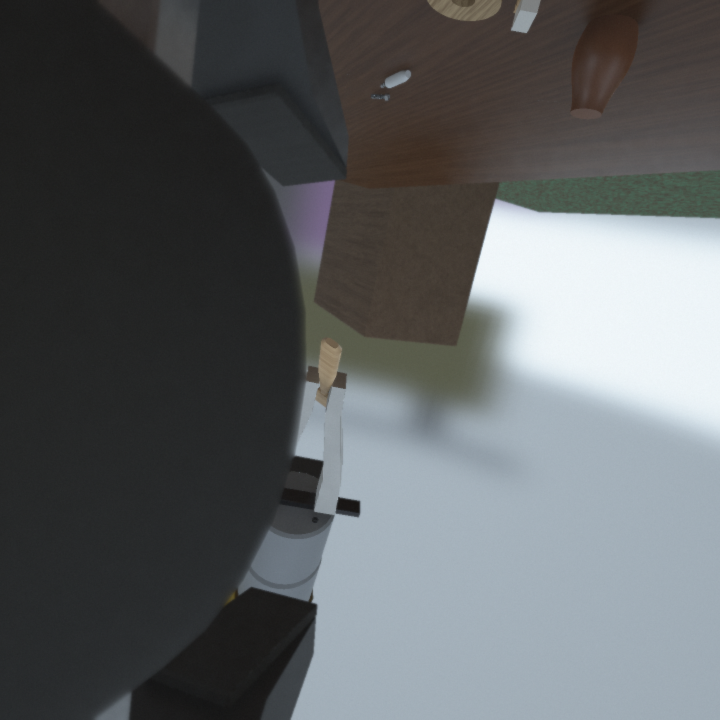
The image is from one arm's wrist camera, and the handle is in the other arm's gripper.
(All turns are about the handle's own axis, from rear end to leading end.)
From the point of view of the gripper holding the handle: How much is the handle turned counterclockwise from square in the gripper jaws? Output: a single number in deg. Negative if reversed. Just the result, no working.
27

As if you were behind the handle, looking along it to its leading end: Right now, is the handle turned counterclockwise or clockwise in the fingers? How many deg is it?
Counterclockwise, 27 degrees

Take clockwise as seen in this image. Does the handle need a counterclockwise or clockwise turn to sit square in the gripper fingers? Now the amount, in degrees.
Counterclockwise, 27 degrees
